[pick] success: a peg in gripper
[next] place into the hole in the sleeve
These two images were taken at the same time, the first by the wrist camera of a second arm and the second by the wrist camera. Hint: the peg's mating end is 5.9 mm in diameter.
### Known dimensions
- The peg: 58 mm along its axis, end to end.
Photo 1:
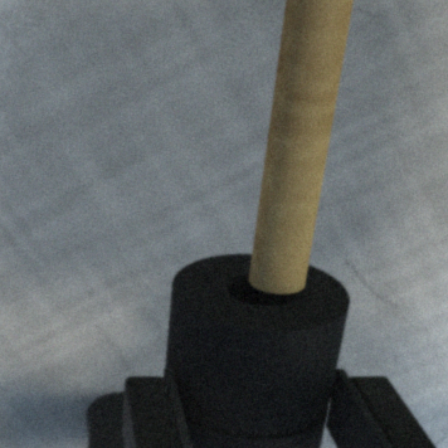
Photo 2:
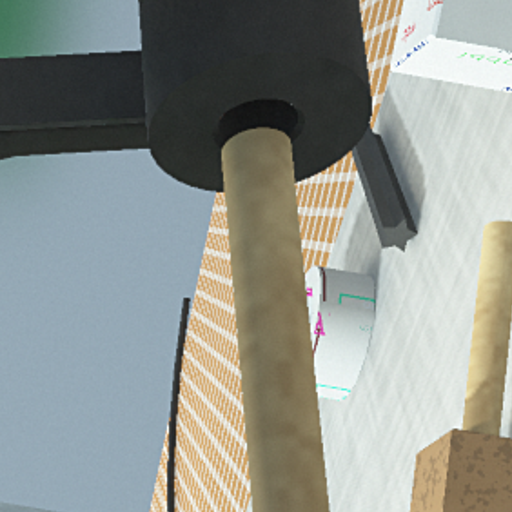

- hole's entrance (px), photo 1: (259, 289)
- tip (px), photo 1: (276, 281)
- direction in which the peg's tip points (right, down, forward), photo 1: [0.00, 0.85, 0.53]
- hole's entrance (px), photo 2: (258, 128)
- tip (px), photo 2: (256, 149)
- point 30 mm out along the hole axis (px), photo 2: (289, 452)
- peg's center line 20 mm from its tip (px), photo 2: (276, 357)
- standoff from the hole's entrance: 0.9 mm
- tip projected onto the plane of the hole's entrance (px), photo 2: (255, 141)
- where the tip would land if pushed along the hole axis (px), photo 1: (275, 289)
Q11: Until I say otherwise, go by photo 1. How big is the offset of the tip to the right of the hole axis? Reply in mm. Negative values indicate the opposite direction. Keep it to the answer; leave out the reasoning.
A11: +1.7
